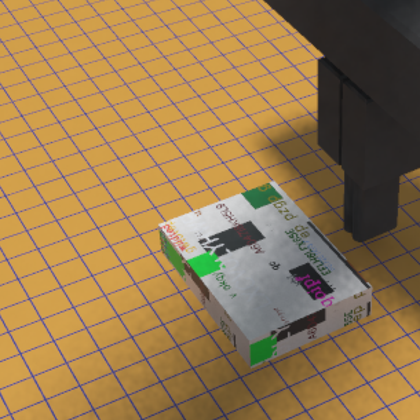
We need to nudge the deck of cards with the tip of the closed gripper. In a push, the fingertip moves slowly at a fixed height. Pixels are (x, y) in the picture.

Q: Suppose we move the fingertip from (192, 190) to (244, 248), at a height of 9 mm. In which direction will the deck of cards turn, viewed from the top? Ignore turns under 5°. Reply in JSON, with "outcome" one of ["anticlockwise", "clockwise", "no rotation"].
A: {"outcome": "no rotation"}
